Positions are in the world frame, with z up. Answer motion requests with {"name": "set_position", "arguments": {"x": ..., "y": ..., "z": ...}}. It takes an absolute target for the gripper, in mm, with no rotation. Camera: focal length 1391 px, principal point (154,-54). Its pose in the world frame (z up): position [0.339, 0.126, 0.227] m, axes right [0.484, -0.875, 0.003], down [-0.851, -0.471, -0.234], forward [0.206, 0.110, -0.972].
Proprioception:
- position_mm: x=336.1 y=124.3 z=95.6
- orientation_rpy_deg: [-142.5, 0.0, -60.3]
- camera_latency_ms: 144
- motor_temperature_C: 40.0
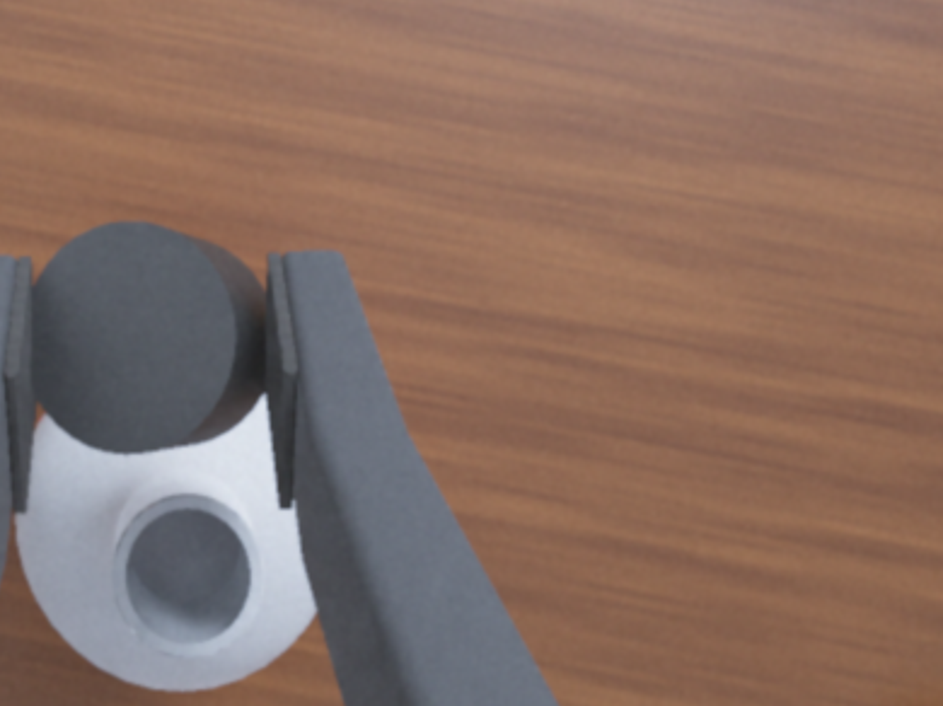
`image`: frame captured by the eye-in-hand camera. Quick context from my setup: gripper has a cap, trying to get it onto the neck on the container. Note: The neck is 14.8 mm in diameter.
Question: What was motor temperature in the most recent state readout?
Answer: 40.0 C
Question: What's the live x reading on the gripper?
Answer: 336.1 mm
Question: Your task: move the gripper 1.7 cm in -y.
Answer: {"name": "set_position", "arguments": {"x": 336.1, "y": 107.3, "z": 95.6}}
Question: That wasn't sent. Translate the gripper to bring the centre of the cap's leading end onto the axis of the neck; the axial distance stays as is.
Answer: {"name": "set_position", "arguments": {"x": 317.2, "y": 112.9, "z": 95.6}}
